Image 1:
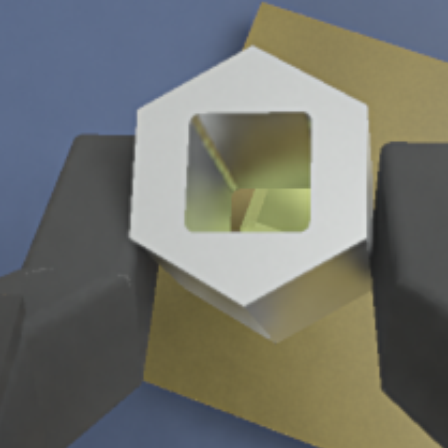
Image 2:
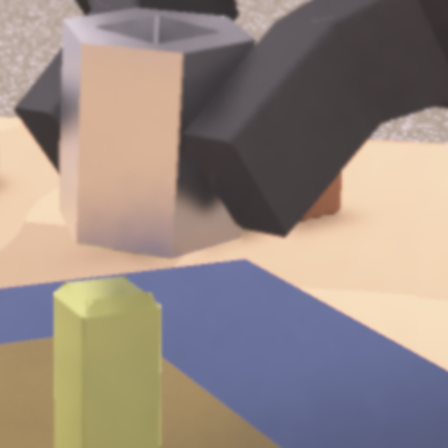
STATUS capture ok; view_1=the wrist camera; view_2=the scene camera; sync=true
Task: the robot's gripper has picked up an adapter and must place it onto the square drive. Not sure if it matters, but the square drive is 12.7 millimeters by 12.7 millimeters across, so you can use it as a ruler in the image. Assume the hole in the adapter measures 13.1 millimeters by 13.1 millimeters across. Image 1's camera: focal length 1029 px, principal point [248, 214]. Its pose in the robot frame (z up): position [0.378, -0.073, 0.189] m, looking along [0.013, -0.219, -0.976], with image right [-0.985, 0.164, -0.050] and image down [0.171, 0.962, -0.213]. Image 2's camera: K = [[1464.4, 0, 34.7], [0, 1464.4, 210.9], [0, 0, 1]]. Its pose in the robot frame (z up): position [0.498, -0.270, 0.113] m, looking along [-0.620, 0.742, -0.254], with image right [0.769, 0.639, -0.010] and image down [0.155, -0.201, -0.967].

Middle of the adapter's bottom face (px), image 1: [279, 236]

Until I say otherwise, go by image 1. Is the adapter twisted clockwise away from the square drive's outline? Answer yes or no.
No

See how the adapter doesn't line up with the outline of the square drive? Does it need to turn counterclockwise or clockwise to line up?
clockwise
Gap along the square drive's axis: 8.9 mm
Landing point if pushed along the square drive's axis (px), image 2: [147, 281]
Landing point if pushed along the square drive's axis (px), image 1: [280, 248]

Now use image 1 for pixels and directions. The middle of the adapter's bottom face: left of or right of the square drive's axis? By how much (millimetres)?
2.1 mm left
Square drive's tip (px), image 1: [295, 203]
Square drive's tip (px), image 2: [106, 287]
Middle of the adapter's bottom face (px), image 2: [148, 224]

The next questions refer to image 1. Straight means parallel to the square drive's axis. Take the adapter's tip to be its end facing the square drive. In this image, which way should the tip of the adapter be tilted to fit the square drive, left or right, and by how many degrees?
Left, 5.1 degrees

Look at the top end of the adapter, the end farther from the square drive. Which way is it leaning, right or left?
Left

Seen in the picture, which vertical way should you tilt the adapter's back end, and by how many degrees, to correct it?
Down, 2.3°

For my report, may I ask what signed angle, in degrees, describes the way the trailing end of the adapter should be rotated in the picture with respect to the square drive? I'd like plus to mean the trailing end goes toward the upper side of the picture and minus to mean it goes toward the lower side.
-2.3°
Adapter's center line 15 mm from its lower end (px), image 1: [265, 207]
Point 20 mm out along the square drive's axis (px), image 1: [294, 167]
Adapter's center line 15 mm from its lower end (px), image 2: [152, 127]

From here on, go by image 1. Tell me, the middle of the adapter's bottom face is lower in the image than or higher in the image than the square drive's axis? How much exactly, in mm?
6.4 mm lower
